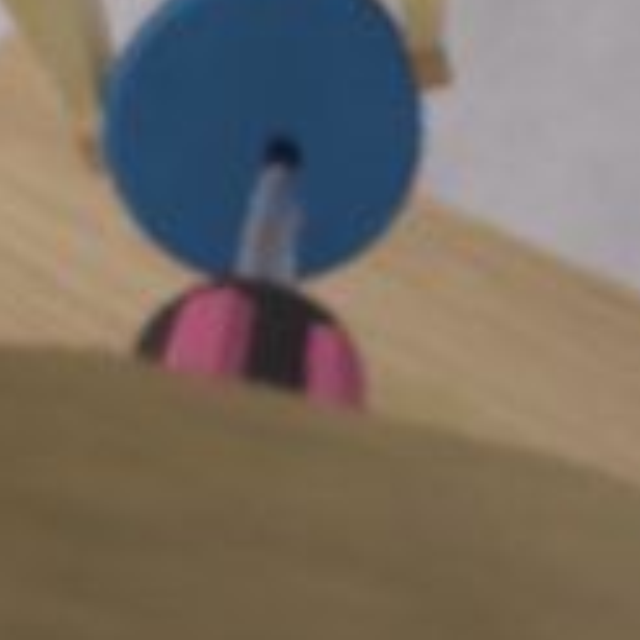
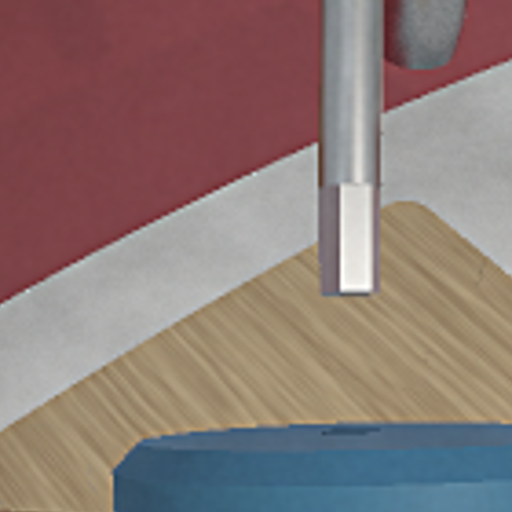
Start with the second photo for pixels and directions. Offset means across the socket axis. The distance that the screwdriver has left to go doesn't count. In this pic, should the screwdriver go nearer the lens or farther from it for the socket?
Nearer
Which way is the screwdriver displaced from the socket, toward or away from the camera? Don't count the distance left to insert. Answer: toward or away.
away
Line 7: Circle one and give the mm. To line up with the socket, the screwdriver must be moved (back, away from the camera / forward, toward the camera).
Forward, toward the camera, 1 mm
